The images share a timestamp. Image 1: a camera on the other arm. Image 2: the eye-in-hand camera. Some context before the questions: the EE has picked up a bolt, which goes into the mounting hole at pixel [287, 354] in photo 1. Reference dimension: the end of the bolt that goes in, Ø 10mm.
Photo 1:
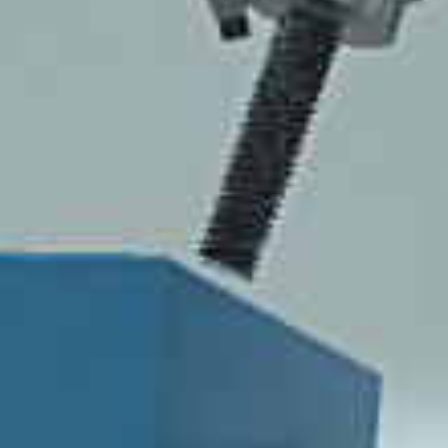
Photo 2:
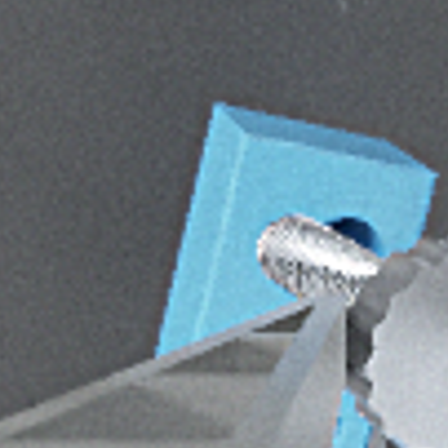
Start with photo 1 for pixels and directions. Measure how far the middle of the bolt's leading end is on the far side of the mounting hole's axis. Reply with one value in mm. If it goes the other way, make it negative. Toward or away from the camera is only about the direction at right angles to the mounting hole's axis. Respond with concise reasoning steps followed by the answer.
Photo 1: leading end at (222, 271), mounting hole at (287, 354)
Photo 2: leading end at (289, 248), mounting hole at (349, 254)
Let g be the gap along the axis, d the offset away from photo 1's camera, and s the offset to the right in photo 1
s ≈ -10.1 mm
In photo 1 it looks 11.1 mm out along the axis: 0.99 g - 0.12 d = 11.1
In photo 2 it looks -5.9 mm out along the axis: 0.3 g - 0.77 d + 0.56 s = -5.9
Solving: g = 11.8 mm, d = 4.9 mm
Answer: 4.9
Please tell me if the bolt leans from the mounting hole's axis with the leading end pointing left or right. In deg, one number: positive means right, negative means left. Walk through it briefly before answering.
Leading end at (222, 271)
30 mm back along its center line: (293, 75)
If it were straight, that would be at (241, 70)
The difference has a component of 52.3 px right
At about 6.92 px/mm, that's 52.3 / 6.92 = 7.6 mm
Its back end leans asin(7.6 / 30) = 15° that way, so its leading end points left
Answer: -15
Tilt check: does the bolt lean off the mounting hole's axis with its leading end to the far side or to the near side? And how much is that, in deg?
5° to the far side
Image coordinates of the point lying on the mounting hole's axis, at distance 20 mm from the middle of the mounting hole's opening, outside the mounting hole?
(299, 213)
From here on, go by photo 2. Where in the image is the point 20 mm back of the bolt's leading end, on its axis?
(356, 290)
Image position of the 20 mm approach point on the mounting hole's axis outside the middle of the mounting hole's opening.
(379, 287)
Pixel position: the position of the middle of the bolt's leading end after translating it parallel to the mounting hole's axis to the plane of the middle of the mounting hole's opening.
(276, 230)
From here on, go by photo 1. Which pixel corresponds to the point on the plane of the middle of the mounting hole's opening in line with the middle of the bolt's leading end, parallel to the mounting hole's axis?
(215, 352)
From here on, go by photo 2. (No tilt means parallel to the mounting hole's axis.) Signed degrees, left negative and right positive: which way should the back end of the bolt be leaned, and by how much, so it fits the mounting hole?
-15°
